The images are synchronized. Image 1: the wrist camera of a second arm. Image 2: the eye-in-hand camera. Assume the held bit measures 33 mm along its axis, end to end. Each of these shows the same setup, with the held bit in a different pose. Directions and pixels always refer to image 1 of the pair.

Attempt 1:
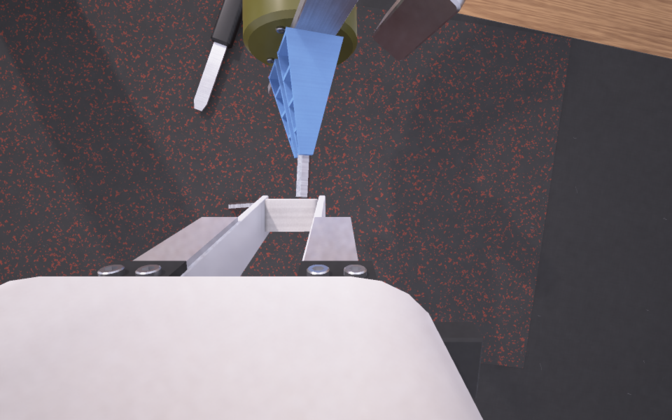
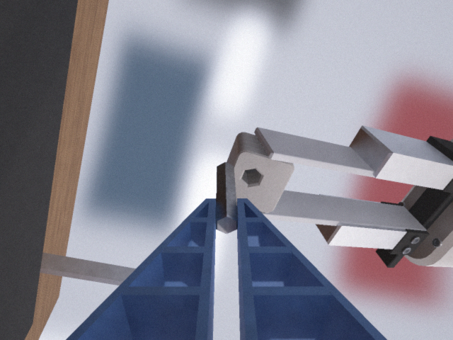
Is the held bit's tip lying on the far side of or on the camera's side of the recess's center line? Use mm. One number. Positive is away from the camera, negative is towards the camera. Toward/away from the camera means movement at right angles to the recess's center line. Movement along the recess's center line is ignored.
11
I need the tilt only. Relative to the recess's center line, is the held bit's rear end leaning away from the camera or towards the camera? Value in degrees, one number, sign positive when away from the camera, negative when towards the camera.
0
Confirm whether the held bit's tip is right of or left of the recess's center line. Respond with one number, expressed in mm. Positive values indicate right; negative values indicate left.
2
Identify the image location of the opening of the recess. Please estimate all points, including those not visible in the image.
(298, 200)
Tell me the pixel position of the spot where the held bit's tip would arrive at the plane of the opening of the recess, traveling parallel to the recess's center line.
(302, 201)
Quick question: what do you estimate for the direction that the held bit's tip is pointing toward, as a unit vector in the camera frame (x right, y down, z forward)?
[-0.04, 1.00, -0.03]

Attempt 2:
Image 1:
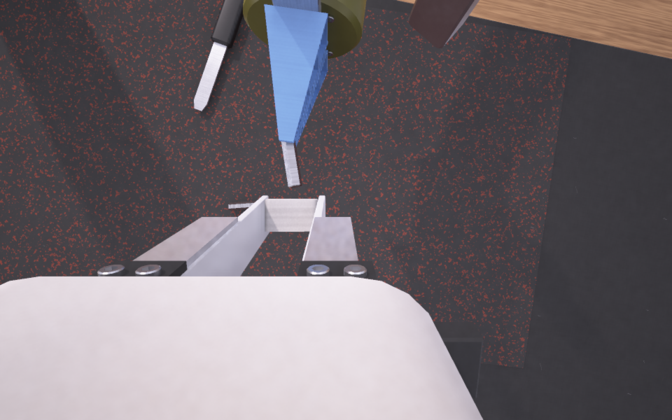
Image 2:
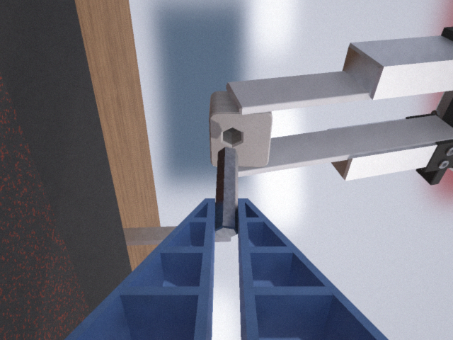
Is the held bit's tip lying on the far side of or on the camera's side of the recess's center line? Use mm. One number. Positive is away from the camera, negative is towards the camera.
2
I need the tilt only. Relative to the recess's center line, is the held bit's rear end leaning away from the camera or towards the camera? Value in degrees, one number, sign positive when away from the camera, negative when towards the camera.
2
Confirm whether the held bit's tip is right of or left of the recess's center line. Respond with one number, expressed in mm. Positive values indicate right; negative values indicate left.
-1
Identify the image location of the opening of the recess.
(298, 200)
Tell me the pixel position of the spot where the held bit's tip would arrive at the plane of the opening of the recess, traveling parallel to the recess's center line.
(295, 200)
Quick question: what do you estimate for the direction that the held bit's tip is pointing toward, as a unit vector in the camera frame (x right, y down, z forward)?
[0.16, 0.99, -0.04]

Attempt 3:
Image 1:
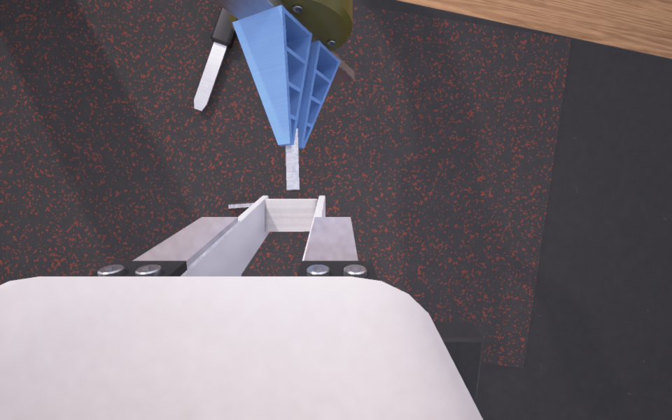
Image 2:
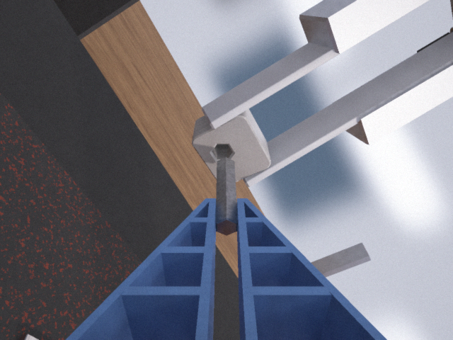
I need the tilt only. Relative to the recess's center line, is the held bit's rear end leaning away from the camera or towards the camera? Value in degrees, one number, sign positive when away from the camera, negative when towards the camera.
0
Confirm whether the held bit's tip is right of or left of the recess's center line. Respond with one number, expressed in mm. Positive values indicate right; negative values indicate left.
-3
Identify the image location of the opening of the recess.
(298, 200)
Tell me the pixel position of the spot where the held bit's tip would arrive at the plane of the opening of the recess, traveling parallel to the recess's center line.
(293, 200)
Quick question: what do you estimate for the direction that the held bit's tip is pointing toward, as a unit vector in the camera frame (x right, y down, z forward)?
[0.03, 1.00, -0.03]

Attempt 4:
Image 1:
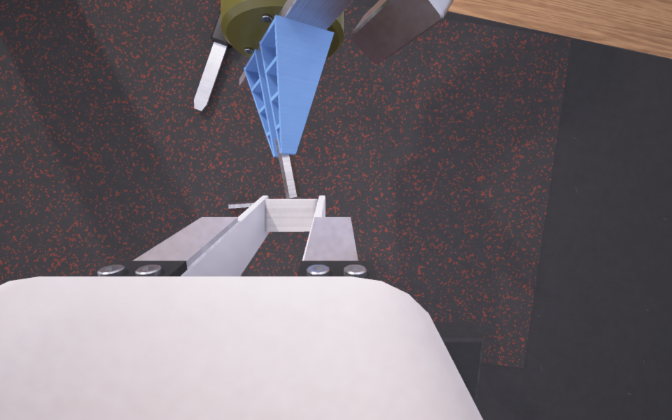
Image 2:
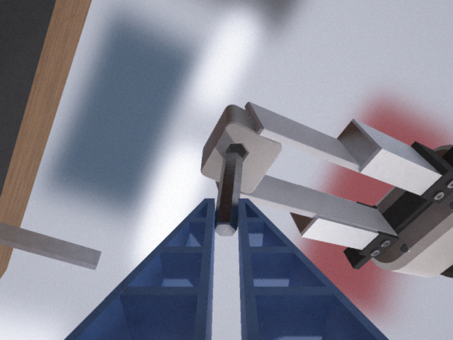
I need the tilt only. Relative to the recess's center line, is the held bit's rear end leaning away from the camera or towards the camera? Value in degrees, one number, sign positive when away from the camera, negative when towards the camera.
1
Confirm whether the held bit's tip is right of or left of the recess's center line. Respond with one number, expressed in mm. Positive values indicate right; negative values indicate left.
-2
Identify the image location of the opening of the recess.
(298, 200)
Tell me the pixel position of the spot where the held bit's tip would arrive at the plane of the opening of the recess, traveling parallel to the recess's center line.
(293, 200)
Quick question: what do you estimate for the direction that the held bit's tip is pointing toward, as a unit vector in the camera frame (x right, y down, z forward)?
[0.19, 0.98, -0.03]

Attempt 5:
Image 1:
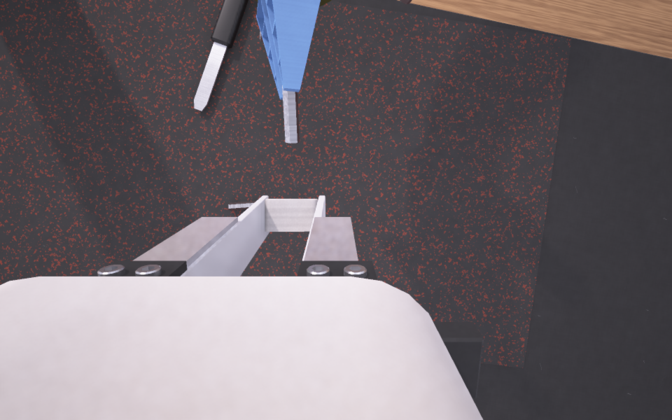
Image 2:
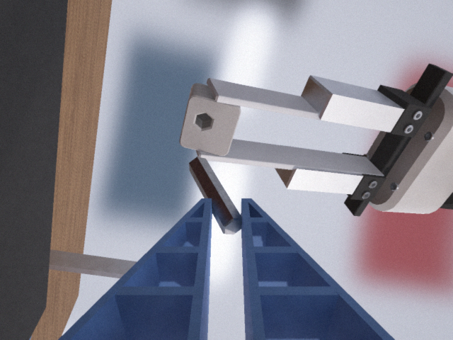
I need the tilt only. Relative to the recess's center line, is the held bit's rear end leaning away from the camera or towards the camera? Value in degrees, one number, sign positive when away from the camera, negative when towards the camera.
-24
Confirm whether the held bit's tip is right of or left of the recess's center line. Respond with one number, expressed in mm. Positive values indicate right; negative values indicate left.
-3
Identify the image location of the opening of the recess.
(298, 200)
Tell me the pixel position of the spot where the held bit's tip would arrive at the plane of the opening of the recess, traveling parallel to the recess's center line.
(292, 200)
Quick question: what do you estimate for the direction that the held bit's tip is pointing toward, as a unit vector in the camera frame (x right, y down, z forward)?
[0.00, 0.92, 0.38]
